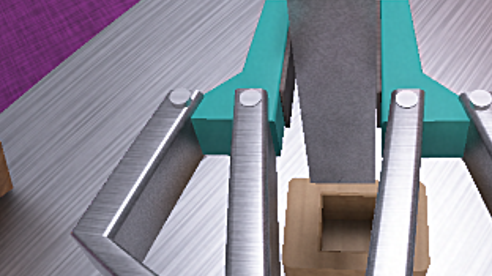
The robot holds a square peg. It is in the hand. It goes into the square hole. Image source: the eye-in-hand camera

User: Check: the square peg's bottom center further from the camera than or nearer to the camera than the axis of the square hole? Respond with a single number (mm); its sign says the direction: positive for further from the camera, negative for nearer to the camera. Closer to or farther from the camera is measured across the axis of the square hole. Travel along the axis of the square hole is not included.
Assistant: 6

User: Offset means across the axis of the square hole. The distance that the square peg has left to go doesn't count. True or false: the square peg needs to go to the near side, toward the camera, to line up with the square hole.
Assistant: True

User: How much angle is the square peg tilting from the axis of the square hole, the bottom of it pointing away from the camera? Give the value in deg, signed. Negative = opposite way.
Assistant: -4

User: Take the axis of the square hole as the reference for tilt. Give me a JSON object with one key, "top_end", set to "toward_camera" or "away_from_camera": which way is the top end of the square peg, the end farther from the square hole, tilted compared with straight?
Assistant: {"top_end": "away_from_camera"}

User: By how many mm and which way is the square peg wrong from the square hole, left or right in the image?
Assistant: 4 mm left

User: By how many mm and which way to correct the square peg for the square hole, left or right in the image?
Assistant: 4 mm right
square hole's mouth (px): (353, 221)
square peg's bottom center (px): (343, 157)
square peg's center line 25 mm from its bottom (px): (340, 104)
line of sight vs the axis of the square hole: 26 degrees
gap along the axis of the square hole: 34 mm
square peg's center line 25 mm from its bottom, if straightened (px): (345, 109)
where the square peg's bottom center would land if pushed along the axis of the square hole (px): (342, 207)
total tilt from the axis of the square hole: 5 degrees
